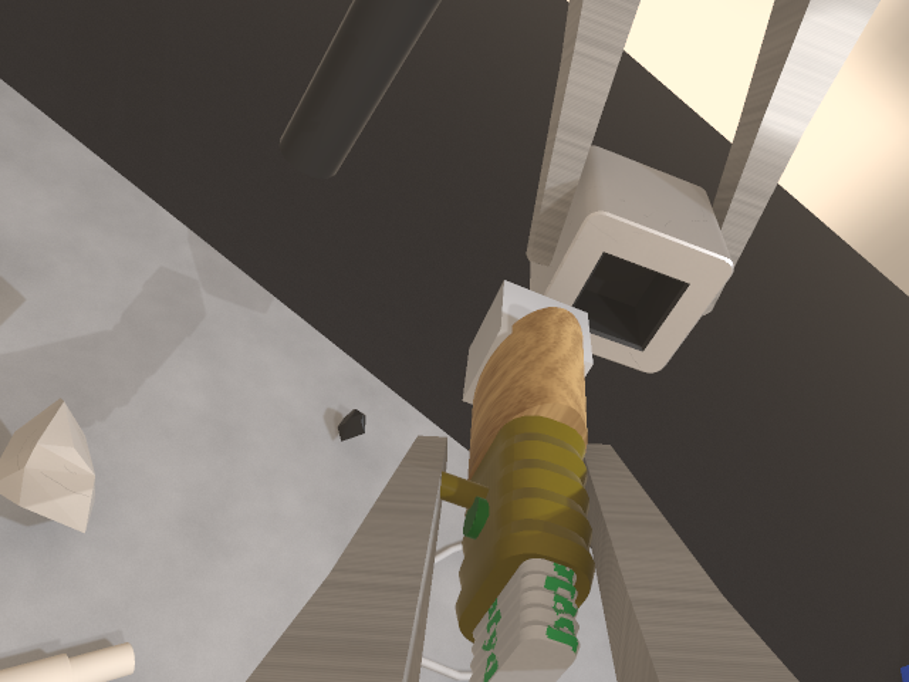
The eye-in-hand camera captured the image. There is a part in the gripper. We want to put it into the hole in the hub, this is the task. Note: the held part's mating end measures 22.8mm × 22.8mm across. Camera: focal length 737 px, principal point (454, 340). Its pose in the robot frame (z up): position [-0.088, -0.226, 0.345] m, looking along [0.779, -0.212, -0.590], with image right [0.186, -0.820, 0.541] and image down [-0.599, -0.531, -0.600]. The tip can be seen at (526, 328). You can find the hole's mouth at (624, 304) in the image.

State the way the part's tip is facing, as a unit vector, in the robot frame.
[0.99, 0.05, -0.10]
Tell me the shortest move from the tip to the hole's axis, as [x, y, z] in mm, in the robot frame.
[2.4, -21.1, 14.6]
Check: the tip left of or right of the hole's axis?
Left
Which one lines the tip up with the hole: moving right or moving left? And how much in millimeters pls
Right, 25.6 mm
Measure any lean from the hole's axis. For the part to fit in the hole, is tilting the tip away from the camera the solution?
No
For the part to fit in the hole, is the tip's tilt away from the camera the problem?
Yes
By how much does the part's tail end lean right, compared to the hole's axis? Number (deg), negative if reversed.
1
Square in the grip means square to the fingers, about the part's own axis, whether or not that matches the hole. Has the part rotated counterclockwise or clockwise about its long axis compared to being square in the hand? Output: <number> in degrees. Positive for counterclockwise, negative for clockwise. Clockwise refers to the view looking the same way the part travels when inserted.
-21
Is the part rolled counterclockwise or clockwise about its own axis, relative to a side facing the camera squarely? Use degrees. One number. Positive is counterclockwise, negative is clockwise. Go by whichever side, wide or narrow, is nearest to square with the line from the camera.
-24
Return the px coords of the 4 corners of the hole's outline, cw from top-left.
(605, 255), (685, 285), (641, 348), (566, 321)
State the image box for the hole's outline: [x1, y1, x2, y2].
[566, 255, 685, 348]
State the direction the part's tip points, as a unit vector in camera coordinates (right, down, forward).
[0.09, -0.56, 0.82]
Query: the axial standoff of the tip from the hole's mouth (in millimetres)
12.7 mm
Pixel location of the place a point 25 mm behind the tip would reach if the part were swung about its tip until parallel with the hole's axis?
(525, 394)
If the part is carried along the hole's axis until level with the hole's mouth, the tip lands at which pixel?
(527, 300)
